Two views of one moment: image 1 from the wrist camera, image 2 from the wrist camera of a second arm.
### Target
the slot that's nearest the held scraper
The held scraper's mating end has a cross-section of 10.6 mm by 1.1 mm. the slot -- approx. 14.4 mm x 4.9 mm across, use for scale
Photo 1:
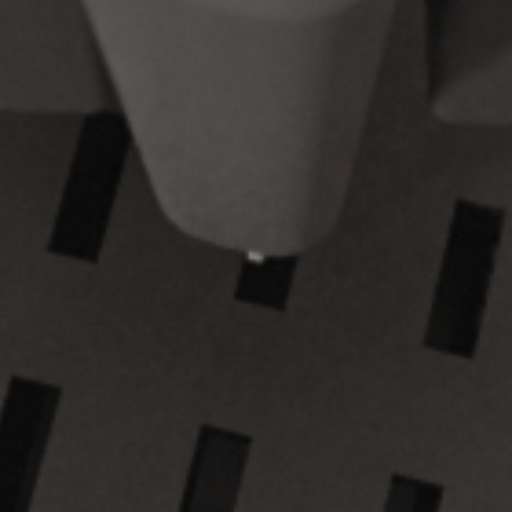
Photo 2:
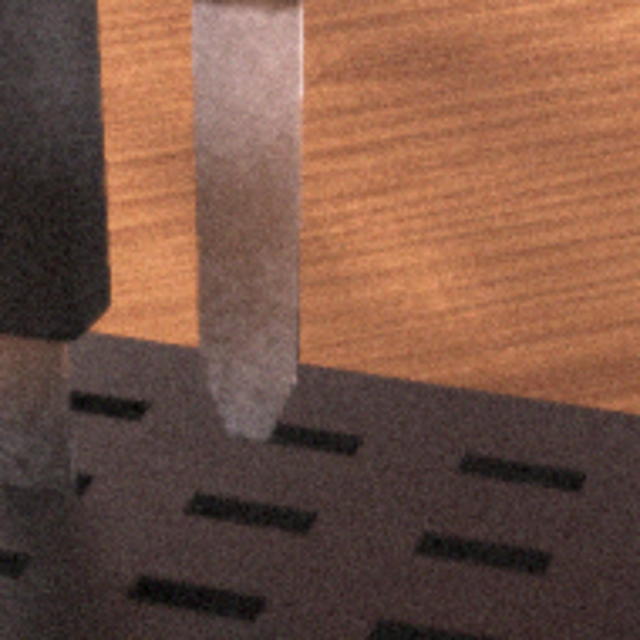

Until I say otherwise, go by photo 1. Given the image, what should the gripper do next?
It's lined up and straight, so guide it straight in.
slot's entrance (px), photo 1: (277, 230)
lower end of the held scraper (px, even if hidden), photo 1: (270, 214)
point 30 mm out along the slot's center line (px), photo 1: (281, 175)
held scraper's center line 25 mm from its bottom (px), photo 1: (271, 162)
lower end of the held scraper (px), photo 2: (248, 437)
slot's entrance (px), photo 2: (250, 513)
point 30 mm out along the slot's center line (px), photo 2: (249, 250)
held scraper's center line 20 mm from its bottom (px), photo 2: (248, 257)
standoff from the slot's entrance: 9.6 mm
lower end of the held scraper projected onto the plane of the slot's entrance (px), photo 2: (249, 516)
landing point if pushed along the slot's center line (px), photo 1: (270, 229)
